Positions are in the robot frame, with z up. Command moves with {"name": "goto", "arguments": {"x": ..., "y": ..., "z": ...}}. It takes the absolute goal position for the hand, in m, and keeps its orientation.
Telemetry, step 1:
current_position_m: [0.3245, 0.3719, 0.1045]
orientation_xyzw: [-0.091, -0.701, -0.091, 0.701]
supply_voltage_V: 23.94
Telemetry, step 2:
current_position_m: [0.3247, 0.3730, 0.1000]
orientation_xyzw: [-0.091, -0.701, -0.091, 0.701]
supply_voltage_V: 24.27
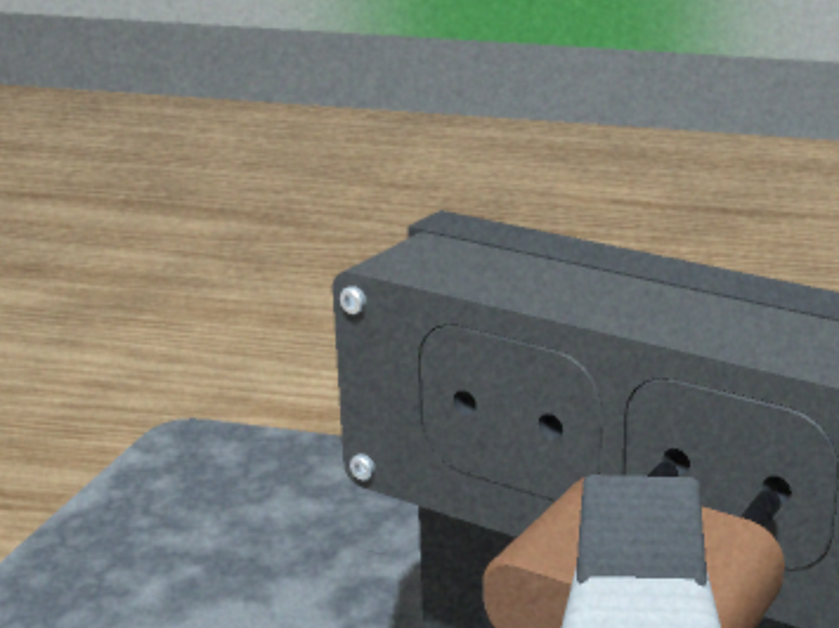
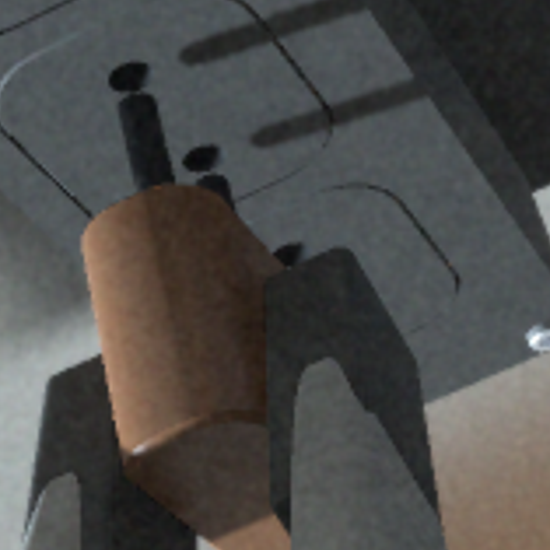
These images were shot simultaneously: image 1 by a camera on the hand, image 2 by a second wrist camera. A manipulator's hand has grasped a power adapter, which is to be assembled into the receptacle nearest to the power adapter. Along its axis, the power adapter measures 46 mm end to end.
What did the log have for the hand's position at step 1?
[0.3245, 0.3719, 0.1045]
